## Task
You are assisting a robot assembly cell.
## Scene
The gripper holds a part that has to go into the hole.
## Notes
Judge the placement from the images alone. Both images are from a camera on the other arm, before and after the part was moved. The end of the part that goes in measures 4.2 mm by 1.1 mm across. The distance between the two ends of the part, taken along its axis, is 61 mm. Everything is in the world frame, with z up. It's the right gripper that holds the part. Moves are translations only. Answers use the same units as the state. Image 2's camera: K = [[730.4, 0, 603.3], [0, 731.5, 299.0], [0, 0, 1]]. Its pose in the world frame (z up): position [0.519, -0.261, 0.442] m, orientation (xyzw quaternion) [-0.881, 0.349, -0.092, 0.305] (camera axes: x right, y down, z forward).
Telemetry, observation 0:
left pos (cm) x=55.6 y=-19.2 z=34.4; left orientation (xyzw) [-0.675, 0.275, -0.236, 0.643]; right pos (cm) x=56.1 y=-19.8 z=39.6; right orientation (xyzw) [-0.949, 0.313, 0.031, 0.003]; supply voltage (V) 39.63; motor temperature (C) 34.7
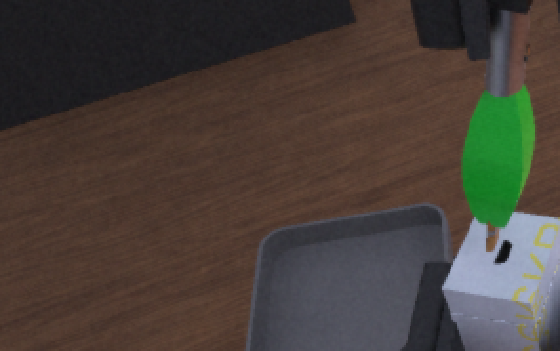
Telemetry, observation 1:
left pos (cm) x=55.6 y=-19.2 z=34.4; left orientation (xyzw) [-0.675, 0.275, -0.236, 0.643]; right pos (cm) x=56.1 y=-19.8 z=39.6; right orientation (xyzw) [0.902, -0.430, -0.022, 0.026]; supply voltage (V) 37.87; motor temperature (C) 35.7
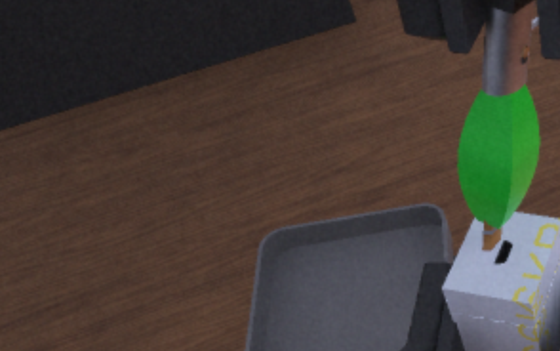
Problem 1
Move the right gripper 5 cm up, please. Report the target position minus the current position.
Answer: x=0.0 y=0.0 z=5.0
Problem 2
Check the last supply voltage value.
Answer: 37.87 V
